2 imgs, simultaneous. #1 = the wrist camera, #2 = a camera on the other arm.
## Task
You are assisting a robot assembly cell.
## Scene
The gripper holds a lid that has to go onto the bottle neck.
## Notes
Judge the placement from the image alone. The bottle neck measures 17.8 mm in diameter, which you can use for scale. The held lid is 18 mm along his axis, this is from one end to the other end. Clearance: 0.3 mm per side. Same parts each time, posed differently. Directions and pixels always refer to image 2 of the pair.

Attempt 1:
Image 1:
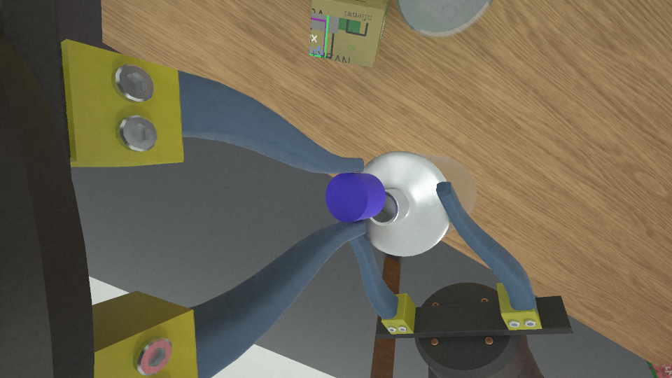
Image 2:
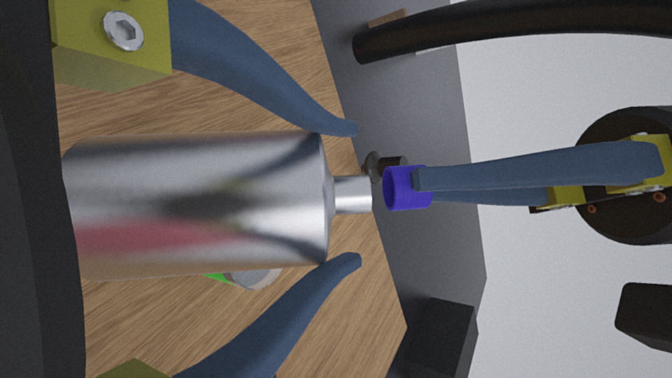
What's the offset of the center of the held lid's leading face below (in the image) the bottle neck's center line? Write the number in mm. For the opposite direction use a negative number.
-1.8

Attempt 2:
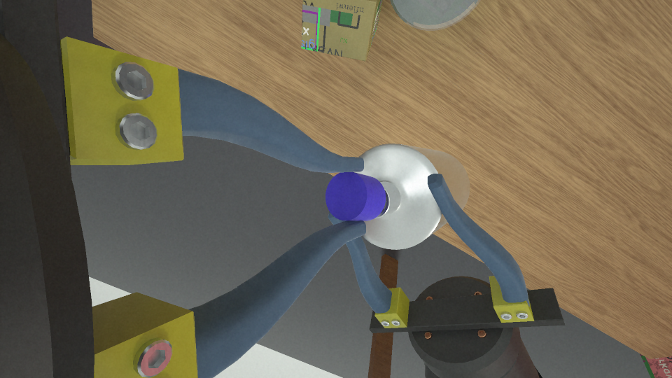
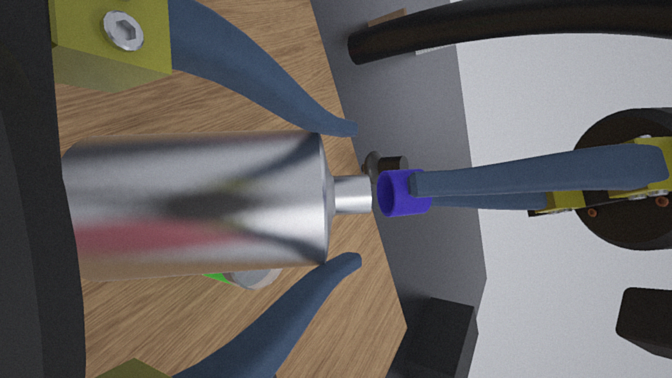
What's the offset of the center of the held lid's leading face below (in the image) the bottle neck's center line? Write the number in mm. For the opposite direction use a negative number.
0.5

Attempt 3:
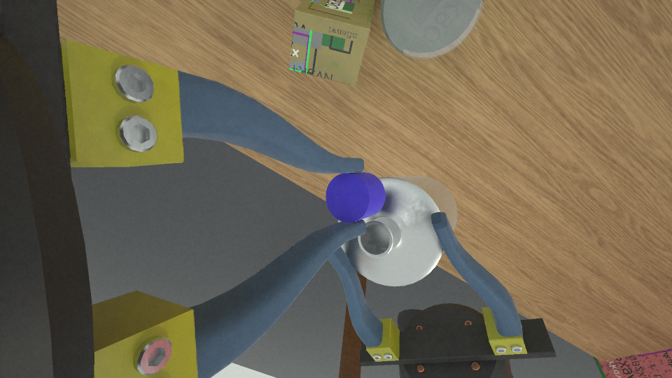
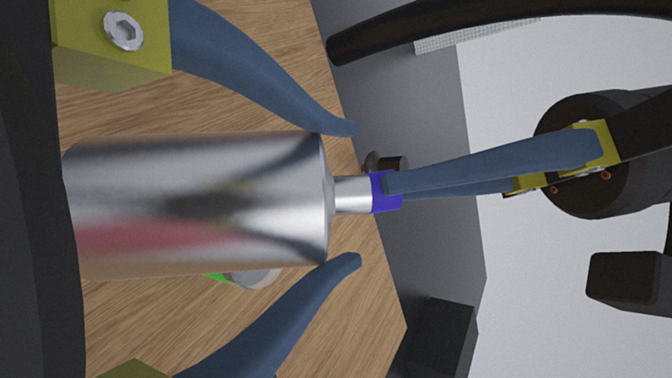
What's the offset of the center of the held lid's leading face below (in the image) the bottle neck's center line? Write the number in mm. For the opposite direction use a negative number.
0.2

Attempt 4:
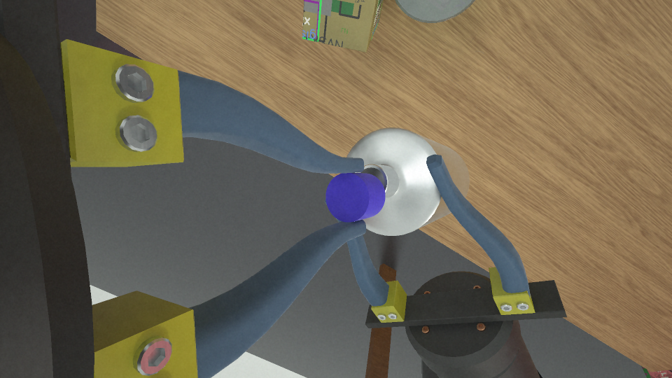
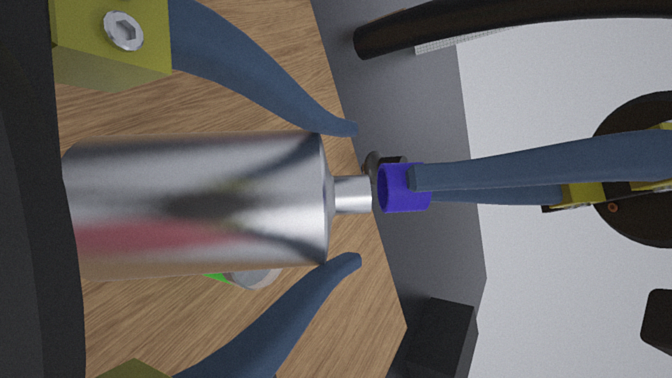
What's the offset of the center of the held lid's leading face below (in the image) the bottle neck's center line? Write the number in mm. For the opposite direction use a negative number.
-2.1
